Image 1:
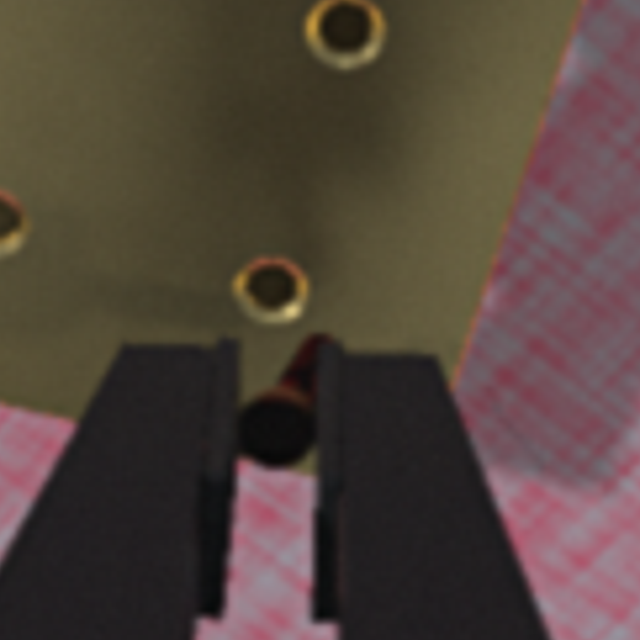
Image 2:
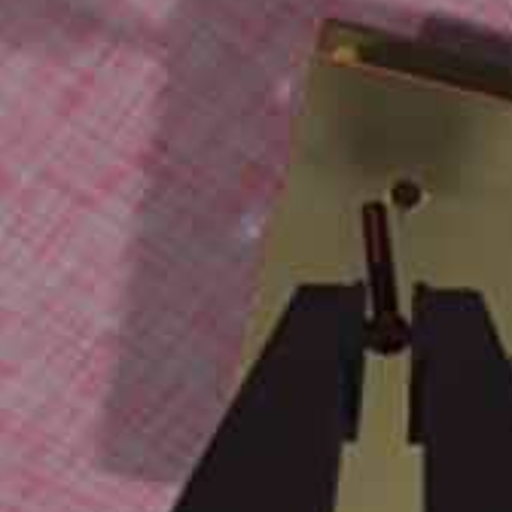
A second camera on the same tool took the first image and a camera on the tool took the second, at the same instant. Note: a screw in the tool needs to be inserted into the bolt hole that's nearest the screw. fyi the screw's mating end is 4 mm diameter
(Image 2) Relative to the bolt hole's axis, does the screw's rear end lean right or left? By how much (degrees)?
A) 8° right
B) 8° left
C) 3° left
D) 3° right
A
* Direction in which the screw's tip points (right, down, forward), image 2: [-0.12, -0.67, 0.74]
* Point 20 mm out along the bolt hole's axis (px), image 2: [403, 258]
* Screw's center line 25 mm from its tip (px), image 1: [278, 427]
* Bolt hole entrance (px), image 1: [271, 291]
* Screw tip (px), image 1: [320, 352]
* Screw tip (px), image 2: [373, 209]
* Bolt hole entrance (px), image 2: [406, 197]
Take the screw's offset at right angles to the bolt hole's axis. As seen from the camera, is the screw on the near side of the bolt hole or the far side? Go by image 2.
near
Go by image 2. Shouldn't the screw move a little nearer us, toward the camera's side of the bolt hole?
No
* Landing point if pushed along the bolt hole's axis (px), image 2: [376, 186]
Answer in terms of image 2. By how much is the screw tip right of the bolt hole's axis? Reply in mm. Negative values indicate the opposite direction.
-4.9
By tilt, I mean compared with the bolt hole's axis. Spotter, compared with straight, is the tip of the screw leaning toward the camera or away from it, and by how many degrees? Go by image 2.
Toward the camera, 15°
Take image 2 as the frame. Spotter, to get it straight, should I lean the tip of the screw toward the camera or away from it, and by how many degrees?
Away from the camera, 15°
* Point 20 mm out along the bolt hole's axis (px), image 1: [262, 399]
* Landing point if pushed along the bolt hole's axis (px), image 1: [322, 310]
